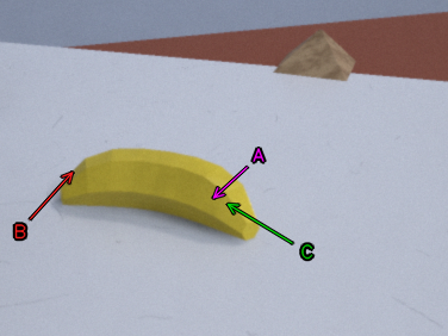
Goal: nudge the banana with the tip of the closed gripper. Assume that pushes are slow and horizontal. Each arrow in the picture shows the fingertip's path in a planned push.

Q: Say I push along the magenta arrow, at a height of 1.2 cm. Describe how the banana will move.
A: It slides, and turns clockwise by about 30° (seen from above).
